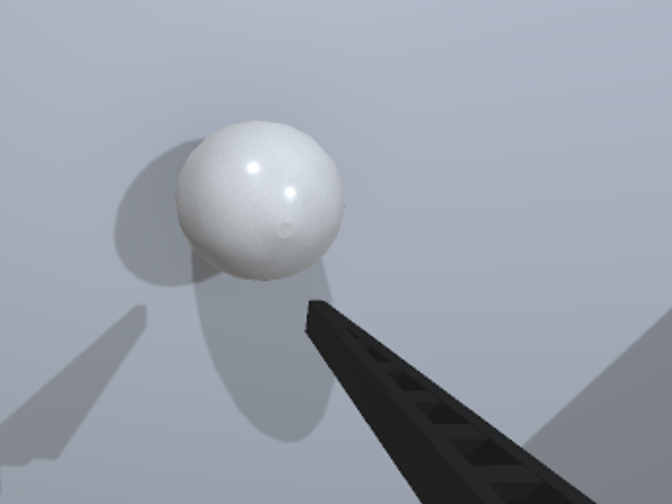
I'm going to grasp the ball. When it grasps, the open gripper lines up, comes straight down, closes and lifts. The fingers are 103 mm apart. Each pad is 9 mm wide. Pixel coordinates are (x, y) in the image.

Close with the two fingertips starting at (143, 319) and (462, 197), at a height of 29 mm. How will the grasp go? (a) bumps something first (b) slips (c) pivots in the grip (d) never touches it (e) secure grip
b
